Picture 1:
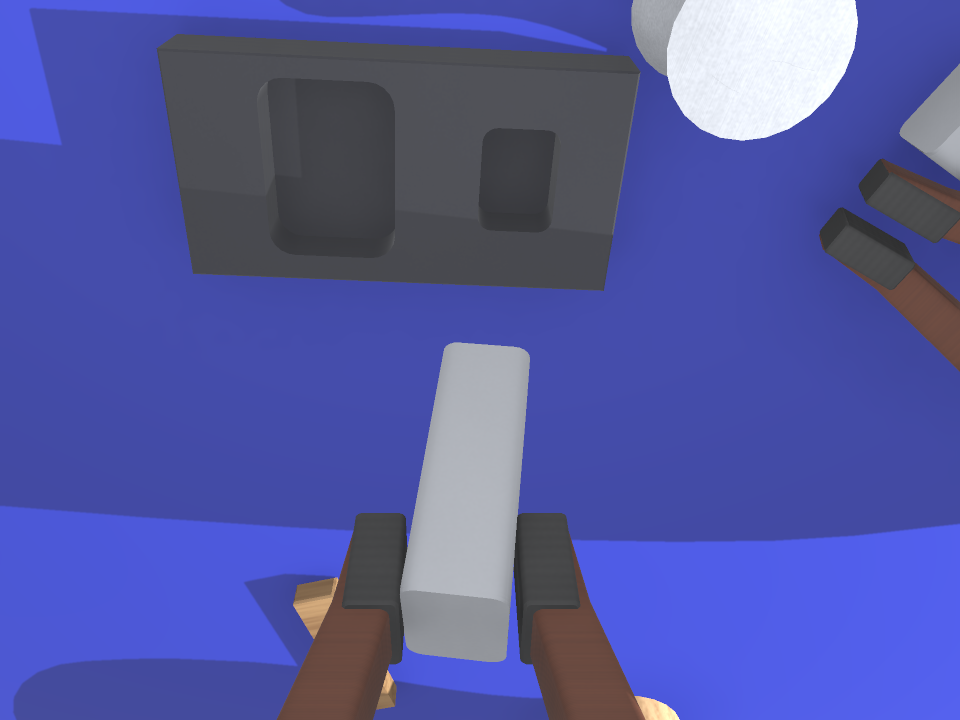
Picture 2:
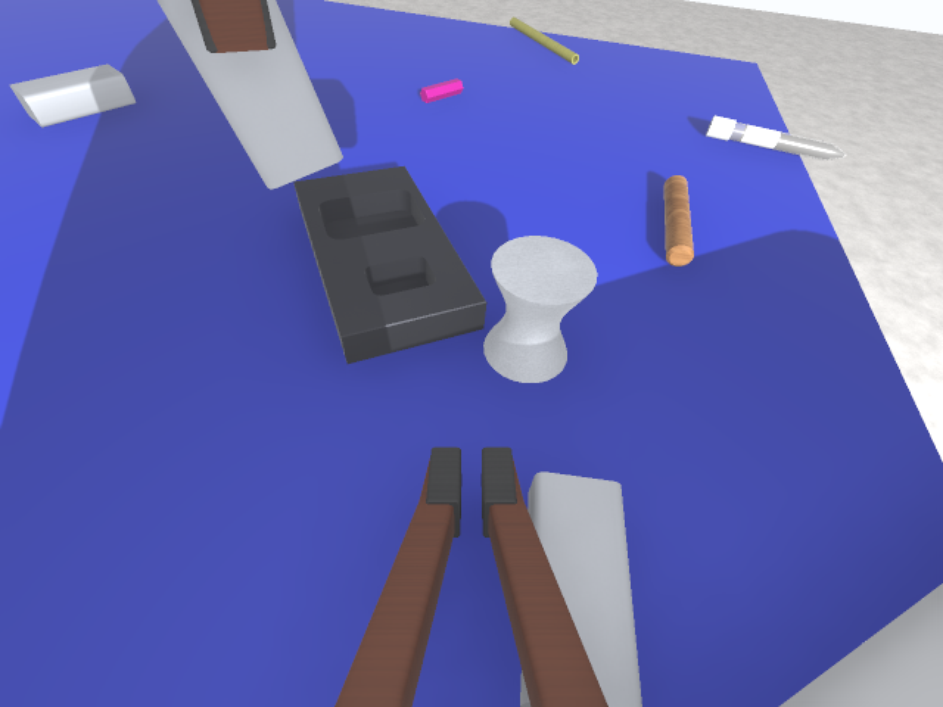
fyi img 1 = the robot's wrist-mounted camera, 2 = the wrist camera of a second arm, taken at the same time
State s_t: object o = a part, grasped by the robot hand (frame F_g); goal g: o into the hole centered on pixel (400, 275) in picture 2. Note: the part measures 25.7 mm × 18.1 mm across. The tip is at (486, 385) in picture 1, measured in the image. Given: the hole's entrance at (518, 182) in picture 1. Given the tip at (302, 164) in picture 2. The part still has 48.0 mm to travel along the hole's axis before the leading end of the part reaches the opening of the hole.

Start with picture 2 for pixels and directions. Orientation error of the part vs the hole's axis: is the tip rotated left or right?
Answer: Right
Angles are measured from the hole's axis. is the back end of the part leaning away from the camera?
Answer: yes
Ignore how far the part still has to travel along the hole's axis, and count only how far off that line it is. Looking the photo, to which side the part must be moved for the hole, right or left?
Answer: Right
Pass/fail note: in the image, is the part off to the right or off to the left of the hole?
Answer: Off to the left
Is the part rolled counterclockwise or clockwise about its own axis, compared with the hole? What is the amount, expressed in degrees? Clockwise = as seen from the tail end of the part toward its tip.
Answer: Counterclockwise, 3°
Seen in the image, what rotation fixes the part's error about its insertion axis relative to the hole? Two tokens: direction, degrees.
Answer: clockwise 3
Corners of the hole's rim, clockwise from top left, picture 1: (483, 127), (562, 131), (550, 233), (476, 229)
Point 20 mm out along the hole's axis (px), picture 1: (523, 214)
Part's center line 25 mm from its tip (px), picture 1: (473, 481)
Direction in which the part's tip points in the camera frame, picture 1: [0.12, -0.73, 0.67]
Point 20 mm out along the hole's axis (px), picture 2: (397, 234)
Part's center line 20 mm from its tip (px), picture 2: (269, 100)
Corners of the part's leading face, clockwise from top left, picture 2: (261, 169), (332, 140), (345, 159), (268, 191)
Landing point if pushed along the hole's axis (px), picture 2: (327, 277)
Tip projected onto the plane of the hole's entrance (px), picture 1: (481, 280)
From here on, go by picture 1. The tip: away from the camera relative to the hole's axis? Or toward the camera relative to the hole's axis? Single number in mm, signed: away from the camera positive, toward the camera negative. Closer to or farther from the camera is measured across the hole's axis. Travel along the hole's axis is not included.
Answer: 26.4
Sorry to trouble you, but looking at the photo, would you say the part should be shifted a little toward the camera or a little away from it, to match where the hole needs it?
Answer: toward
